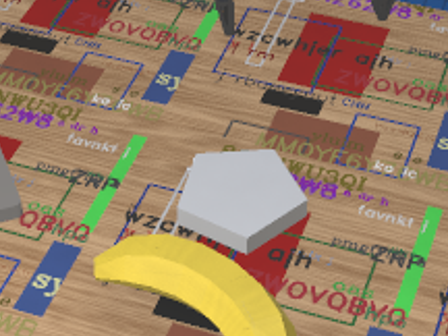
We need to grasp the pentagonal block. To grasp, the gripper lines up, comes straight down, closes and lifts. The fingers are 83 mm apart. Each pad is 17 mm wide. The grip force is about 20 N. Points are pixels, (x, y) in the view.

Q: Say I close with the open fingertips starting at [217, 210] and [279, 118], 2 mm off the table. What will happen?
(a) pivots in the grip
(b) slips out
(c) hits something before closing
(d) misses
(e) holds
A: c
